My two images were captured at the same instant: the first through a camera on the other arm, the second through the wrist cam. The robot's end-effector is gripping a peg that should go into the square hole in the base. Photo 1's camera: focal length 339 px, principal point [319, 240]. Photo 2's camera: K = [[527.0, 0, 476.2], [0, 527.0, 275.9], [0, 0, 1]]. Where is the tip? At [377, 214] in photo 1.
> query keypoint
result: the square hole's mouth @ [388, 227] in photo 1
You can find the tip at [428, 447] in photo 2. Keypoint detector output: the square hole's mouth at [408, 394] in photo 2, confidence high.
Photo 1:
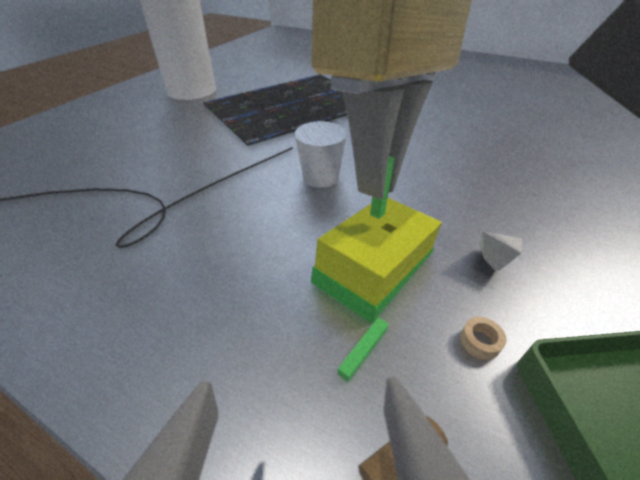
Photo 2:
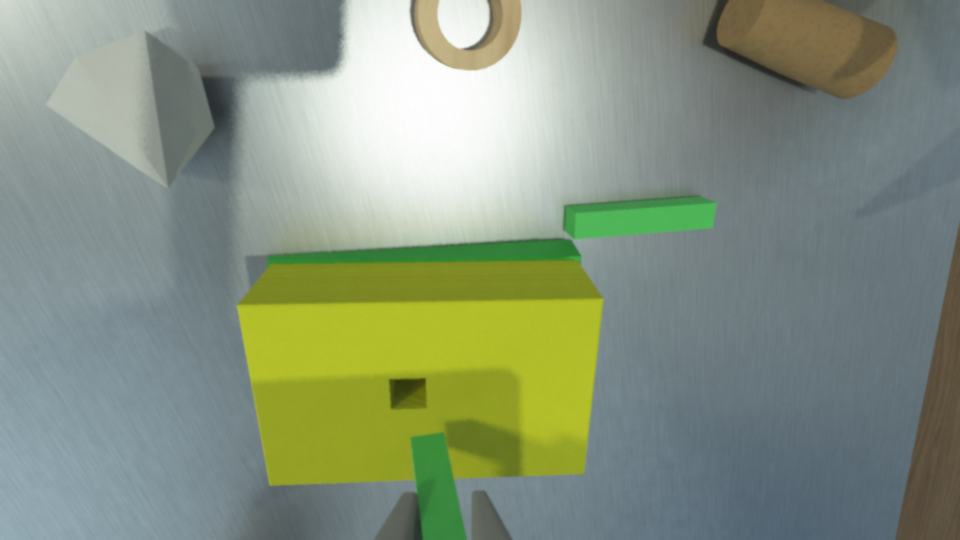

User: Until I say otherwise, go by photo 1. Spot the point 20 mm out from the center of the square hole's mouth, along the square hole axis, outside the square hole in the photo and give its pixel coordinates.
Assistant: [395, 203]
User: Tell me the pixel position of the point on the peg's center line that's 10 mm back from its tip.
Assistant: [379, 202]
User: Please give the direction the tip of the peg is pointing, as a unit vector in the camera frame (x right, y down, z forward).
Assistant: [0.01, 0.72, 0.70]
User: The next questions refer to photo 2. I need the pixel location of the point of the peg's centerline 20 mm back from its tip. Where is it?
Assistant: [439, 518]
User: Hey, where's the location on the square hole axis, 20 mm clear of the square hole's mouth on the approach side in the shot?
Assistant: [402, 452]
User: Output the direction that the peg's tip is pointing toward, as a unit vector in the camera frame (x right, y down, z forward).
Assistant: [-0.20, -0.38, 0.90]
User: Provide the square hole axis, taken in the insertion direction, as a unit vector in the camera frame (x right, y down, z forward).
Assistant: [-0.06, -0.38, 0.92]
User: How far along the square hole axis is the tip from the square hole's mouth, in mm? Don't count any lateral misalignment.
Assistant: 9.2 mm
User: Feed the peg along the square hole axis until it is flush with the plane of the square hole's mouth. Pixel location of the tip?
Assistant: [429, 421]
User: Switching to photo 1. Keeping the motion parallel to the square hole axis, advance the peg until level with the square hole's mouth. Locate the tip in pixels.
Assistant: [375, 225]
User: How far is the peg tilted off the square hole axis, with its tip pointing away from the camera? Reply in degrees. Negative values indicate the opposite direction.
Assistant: 7
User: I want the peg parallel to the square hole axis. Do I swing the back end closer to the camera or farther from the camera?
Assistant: farther
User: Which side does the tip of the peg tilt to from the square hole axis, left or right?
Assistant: right
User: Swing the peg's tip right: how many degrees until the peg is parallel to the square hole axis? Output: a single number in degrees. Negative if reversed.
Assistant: -4
